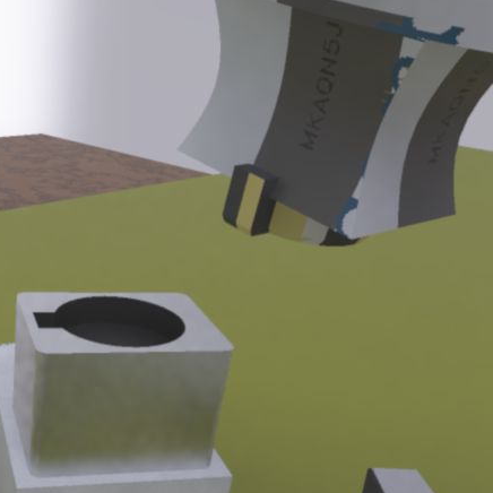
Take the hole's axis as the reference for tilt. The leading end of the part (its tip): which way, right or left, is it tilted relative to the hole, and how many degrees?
Left, 4.1°
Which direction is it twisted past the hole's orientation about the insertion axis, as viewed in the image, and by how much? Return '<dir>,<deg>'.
counterclockwise,24.3
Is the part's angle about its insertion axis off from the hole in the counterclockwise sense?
Yes.
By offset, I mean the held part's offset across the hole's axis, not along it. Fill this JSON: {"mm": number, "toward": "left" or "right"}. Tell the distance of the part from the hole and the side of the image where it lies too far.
{"mm": 29.2, "toward": "right"}
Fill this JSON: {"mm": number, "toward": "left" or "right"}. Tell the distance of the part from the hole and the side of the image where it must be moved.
{"mm": 29.2, "toward": "left"}
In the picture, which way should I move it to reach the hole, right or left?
left
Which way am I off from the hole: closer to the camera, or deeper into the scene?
Closer to the camera.
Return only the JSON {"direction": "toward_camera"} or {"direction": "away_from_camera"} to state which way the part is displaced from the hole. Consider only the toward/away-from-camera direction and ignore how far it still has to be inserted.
{"direction": "toward_camera"}
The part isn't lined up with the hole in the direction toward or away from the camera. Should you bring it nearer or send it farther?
Farther
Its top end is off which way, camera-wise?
Toward the camera.
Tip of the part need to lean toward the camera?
Yes
